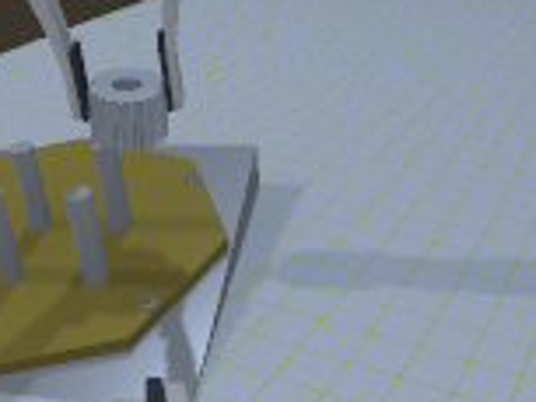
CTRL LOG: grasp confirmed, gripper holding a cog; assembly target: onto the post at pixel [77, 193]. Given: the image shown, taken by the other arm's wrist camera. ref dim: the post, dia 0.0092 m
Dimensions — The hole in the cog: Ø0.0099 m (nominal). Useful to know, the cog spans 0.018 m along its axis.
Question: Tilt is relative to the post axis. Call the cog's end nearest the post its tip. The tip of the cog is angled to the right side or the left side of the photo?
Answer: It is angled to the left side.
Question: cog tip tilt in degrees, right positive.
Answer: -6
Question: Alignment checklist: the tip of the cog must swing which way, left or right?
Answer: right
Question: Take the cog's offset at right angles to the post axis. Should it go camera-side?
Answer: Yes.
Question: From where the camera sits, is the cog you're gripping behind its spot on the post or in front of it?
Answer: Behind
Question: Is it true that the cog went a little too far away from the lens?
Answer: Yes
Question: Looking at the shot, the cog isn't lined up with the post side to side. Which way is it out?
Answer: Right
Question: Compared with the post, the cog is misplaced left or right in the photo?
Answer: Right
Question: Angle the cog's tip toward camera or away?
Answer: toward
